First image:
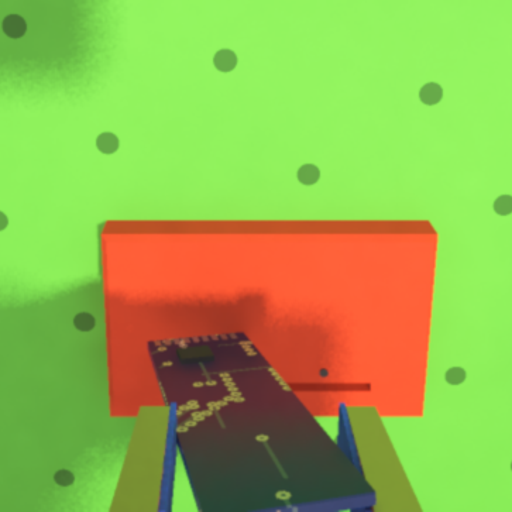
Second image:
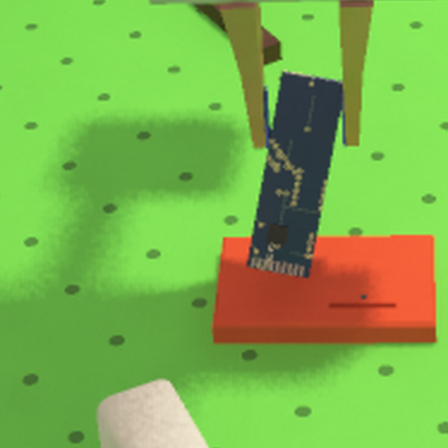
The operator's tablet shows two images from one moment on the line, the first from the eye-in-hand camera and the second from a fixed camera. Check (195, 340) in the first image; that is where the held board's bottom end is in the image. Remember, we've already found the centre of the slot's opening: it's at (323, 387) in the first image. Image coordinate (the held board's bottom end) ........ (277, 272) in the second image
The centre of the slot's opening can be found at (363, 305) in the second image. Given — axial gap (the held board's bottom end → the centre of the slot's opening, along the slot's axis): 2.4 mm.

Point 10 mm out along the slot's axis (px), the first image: (329, 419)
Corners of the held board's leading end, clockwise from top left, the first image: (147, 340), (243, 331), (243, 339), (147, 348)
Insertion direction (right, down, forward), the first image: [0.00, -0.24, 0.97]
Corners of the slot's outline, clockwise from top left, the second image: (329, 303), (396, 302), (396, 307), (329, 307)
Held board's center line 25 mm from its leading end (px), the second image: (290, 200)
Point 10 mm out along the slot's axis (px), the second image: (362, 280)
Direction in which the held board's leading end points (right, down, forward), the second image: [-0.17, 0.96, 0.21]
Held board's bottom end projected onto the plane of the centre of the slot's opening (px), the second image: (278, 278)
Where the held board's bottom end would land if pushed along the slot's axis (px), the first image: (196, 333)
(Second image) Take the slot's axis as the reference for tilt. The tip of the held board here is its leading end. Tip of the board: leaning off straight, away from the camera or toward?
Toward
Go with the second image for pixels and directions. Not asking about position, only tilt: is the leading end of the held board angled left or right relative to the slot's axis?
Left
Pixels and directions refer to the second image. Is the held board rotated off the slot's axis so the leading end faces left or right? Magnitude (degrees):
13° left
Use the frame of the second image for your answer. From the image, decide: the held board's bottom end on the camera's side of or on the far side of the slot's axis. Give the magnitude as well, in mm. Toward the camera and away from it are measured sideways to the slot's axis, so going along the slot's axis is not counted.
15.6 mm to the far side
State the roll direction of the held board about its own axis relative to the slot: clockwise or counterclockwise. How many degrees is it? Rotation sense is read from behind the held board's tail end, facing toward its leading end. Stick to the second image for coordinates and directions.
0°
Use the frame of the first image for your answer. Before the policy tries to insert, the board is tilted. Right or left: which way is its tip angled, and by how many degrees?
Left, 13 degrees
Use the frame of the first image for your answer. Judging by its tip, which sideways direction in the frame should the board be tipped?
Right
